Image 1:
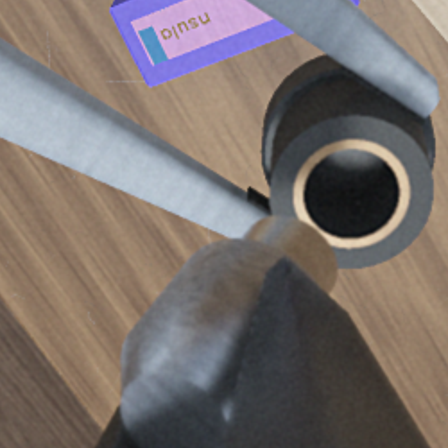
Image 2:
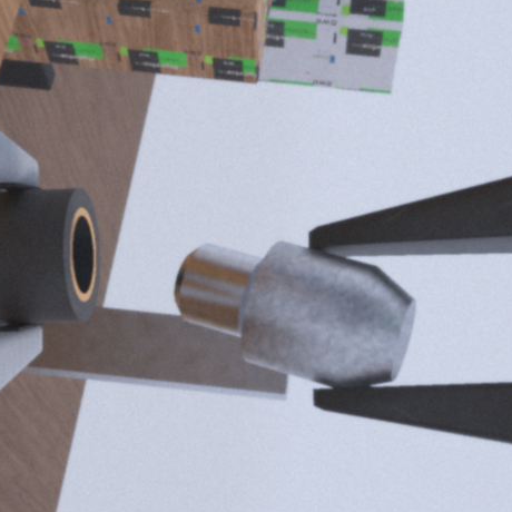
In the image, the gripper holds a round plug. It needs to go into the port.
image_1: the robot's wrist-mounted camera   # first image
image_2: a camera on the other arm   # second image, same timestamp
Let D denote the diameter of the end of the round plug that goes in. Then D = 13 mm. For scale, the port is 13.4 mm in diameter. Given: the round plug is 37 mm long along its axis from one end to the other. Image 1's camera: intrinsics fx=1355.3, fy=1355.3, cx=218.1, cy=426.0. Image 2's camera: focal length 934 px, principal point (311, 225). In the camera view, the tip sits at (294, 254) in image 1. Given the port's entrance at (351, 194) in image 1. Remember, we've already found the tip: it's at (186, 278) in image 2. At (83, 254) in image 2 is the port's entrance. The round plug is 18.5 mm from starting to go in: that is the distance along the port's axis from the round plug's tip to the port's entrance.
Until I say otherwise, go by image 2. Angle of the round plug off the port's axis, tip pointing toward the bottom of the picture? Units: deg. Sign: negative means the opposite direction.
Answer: -16
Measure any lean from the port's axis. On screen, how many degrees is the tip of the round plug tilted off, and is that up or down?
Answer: 16°, up
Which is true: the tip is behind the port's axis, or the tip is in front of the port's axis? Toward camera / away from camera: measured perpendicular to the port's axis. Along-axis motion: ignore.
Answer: in front
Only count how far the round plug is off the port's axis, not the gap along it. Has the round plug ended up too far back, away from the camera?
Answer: No
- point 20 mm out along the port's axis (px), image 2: (200, 250)
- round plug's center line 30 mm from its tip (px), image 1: (199, 388)
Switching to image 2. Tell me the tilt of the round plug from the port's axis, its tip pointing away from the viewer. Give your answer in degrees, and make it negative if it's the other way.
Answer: 13
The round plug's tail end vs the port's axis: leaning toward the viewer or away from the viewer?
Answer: toward
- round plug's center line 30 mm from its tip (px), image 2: (362, 328)
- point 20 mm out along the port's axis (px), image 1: (356, 257)
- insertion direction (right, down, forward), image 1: [0.05, -0.54, 0.84]
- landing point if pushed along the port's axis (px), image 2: (73, 282)
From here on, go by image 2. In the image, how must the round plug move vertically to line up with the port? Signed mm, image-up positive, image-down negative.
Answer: +4.6 mm
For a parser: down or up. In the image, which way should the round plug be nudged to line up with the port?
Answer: up
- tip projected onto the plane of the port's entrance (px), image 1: (294, 196)
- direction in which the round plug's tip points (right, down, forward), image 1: [0.39, -0.59, 0.71]
